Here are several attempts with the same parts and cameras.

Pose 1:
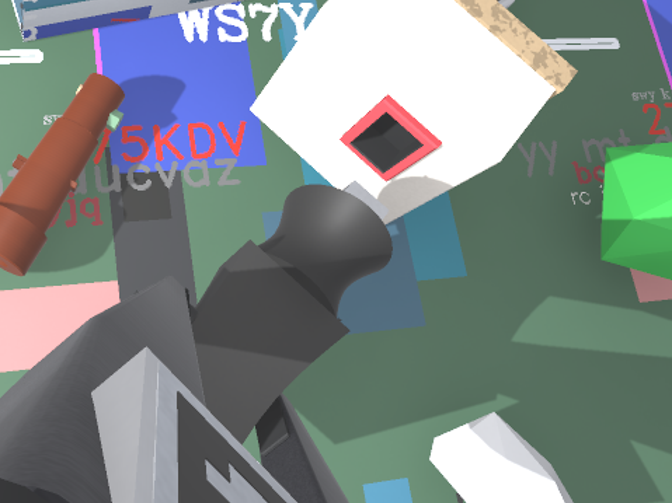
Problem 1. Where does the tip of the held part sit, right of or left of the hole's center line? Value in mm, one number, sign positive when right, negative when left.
+3.4

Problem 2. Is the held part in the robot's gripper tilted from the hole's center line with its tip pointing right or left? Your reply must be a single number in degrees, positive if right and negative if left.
0

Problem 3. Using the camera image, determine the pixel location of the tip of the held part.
x=354, y=206

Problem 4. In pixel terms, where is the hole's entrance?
x=384, y=144

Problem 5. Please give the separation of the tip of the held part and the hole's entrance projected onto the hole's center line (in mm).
16.4 mm

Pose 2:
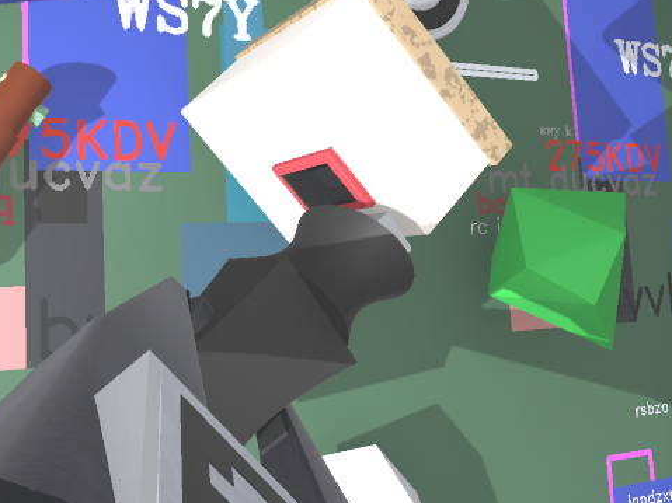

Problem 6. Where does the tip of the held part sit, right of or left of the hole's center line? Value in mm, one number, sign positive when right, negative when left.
+13.6

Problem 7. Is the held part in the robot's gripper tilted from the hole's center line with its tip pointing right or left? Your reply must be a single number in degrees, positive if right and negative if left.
+6

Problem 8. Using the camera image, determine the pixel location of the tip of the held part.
x=374, y=232

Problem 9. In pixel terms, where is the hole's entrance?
x=317, y=187

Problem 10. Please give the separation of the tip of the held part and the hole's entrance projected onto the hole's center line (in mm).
0.6 mm
